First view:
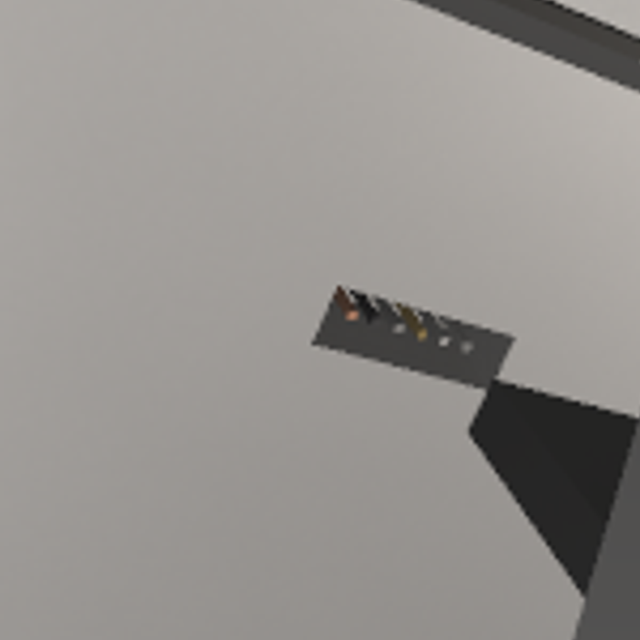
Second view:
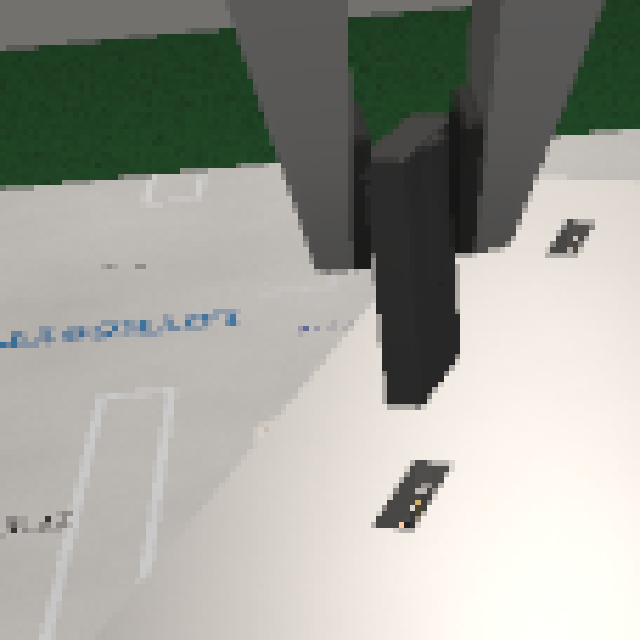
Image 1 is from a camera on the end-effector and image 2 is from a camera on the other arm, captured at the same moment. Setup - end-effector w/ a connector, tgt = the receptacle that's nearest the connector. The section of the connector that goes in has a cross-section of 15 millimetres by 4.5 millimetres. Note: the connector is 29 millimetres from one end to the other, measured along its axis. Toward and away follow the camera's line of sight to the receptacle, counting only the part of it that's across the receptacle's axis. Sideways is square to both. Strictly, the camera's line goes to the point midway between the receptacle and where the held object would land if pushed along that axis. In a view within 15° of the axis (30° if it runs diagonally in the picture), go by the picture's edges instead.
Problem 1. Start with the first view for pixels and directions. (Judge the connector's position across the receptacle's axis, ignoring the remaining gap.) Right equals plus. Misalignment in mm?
5.3 mm
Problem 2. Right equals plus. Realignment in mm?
-5.3 mm
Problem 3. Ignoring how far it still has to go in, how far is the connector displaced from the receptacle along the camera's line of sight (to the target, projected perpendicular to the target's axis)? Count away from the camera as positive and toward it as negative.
+6.8 mm
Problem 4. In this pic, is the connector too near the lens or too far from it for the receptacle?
Too far
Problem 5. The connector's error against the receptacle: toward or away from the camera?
Away
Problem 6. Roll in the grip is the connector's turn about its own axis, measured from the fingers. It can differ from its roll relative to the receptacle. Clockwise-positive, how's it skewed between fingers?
+29°
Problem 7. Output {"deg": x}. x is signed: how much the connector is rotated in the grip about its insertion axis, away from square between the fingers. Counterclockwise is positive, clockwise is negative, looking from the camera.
{"deg": -29}
